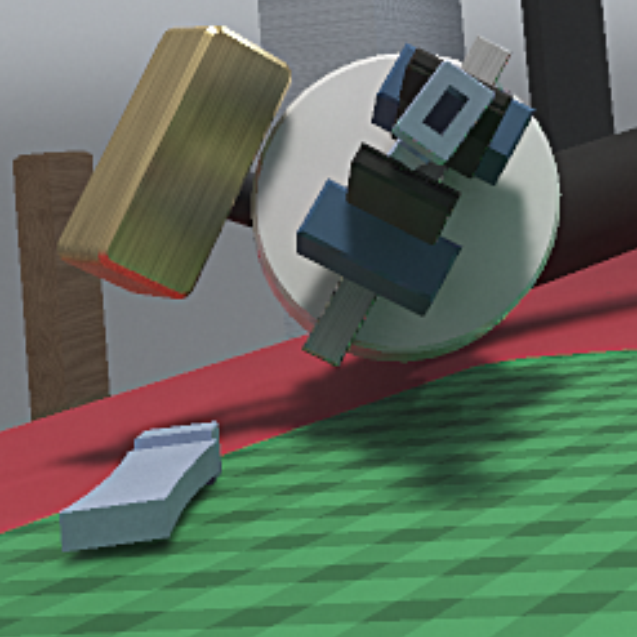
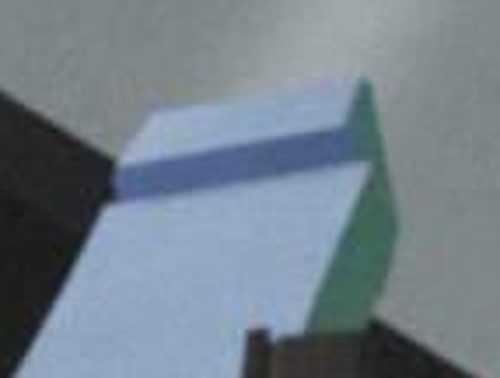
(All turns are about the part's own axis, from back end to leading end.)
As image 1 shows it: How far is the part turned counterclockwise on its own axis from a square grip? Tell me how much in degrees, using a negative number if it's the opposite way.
-7
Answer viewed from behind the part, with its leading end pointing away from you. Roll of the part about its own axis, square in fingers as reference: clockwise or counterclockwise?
Counterclockwise
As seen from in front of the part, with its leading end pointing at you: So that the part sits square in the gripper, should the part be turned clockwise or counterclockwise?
Counterclockwise
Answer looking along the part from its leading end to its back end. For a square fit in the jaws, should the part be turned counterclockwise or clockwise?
Counterclockwise
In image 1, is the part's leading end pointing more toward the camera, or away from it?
Toward
